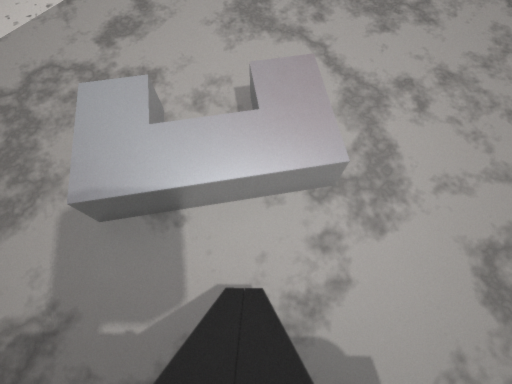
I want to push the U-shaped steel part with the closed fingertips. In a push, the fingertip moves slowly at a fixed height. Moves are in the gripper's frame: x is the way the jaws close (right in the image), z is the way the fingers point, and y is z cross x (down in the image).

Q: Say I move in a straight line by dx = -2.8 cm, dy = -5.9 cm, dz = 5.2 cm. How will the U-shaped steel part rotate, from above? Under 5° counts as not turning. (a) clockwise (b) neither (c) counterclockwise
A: a

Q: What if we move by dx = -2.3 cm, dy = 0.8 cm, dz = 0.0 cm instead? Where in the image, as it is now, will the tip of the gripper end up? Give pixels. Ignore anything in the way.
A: [180, 316]
